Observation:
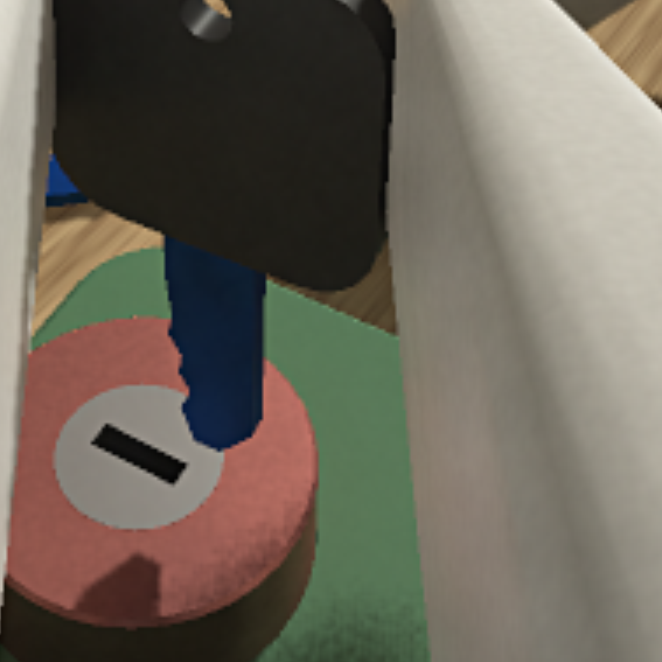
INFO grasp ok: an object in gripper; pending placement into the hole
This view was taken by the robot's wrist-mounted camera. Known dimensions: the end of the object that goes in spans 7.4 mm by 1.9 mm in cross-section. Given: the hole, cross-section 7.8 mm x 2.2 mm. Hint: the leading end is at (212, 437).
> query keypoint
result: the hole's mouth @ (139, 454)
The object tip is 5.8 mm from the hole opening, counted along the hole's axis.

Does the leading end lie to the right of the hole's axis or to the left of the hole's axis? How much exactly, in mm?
6 mm right
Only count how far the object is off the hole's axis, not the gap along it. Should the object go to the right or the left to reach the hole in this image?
The left
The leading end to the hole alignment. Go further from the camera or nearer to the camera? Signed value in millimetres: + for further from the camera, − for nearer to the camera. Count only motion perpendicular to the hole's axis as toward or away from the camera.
3
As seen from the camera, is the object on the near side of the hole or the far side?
near
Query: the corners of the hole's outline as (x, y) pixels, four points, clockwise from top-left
(106, 423), (188, 464), (173, 486), (90, 443)
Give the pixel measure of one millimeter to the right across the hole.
12.7
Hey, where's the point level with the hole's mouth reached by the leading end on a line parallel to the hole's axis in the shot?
(212, 490)
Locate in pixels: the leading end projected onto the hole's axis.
(138, 401)
